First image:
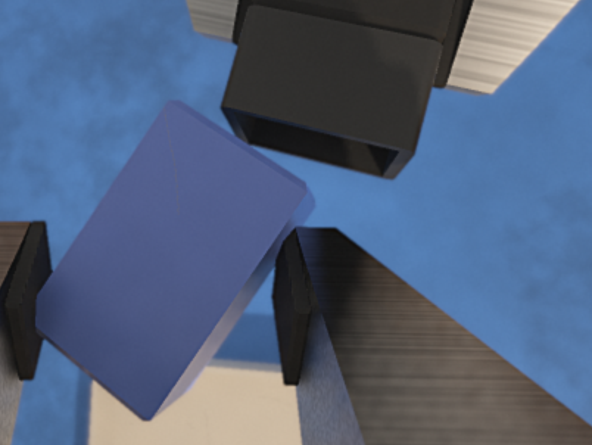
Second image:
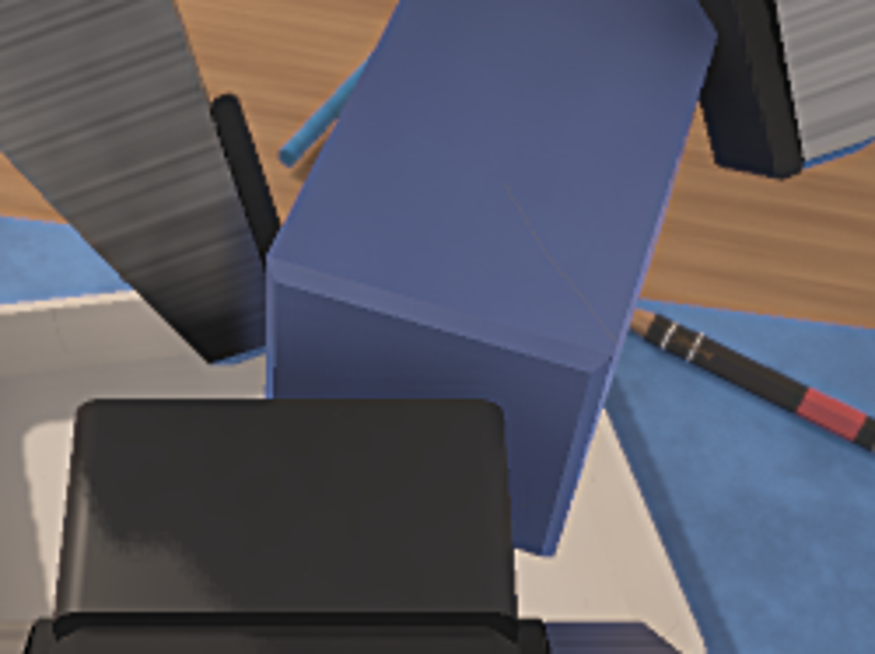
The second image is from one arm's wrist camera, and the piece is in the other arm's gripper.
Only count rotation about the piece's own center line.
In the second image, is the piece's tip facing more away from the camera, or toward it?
toward
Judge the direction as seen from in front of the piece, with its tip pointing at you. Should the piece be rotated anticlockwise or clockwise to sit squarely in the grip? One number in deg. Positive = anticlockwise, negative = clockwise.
17
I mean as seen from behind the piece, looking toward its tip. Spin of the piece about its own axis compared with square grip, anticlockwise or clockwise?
anticlockwise
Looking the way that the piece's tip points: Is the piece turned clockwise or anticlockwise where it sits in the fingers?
anticlockwise
